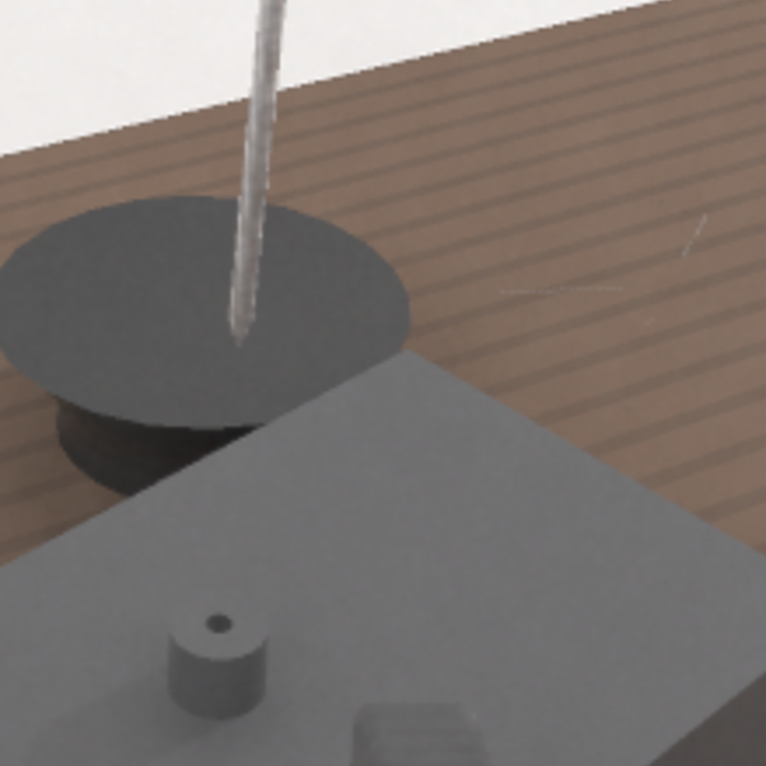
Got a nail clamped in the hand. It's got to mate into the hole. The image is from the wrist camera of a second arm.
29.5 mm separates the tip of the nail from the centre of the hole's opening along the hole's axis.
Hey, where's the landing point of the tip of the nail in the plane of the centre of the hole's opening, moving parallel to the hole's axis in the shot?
[228, 601]
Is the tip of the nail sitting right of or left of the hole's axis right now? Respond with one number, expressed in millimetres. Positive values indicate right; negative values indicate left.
1
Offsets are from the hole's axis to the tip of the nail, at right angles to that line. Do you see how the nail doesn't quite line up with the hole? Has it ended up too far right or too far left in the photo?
It's ended up too far right.
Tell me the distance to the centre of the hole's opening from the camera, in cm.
17.6 cm
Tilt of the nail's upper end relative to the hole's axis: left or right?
right
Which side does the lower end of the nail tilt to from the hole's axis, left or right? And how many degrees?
left, 3°
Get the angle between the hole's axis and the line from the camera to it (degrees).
47°
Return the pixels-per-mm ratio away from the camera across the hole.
7.3
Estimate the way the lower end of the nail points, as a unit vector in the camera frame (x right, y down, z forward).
[-0.05, 0.85, 0.52]
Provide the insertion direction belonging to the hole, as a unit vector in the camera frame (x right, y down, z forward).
[0.01, 0.83, 0.55]
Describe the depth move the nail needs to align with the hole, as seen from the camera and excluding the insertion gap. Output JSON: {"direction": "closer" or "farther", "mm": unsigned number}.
{"direction": "closer", "mm": 3}
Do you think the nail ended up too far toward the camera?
No
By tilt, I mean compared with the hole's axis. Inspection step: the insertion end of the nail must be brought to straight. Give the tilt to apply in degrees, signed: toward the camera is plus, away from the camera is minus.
-2°
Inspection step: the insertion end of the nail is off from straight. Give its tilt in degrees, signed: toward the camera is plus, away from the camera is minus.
2°
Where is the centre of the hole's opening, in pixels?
[218, 623]
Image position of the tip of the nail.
[238, 347]
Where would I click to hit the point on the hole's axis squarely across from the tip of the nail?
[227, 368]
